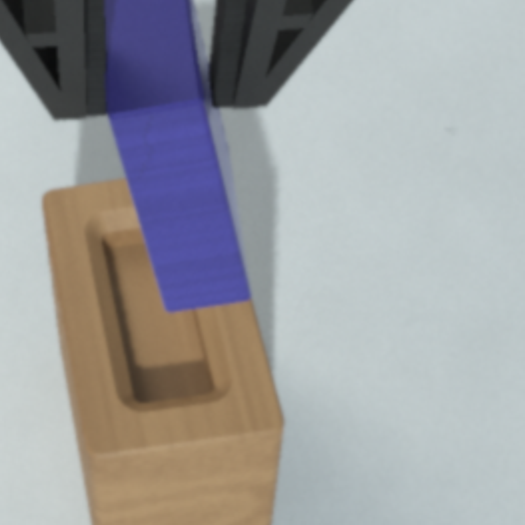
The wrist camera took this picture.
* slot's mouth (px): (155, 302)
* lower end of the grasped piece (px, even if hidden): (198, 225)
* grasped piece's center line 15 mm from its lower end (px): (172, 126)
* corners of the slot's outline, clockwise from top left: (99, 225), (174, 213), (216, 385), (134, 397)
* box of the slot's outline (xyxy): [99, 213, 216, 397]
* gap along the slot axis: 25.9 mm
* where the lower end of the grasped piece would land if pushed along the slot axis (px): (196, 338)
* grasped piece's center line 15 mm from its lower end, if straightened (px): (199, 147)
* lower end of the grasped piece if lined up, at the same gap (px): (152, 187)
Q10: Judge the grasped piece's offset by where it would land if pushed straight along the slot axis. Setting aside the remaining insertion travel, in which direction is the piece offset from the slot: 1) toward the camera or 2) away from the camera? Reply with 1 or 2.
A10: 1
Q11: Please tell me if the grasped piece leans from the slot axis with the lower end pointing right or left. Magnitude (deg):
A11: 10.3° right
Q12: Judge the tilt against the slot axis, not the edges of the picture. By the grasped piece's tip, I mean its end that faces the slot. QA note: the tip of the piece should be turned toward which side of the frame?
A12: Left
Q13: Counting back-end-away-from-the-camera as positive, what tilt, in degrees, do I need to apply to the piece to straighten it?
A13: -10.9 degrees
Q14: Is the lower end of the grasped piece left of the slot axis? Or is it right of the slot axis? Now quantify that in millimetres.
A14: 4.8 mm right
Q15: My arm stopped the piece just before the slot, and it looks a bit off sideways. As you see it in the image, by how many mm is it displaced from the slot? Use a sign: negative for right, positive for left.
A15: -4.8 mm
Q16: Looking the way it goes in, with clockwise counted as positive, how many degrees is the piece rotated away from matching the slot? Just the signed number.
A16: +5.8
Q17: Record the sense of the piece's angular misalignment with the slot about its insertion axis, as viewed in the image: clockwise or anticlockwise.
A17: clockwise
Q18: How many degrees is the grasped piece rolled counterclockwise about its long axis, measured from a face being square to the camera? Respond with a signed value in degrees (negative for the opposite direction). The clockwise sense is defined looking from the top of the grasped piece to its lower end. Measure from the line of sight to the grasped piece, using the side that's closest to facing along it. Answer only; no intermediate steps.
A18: -5.4
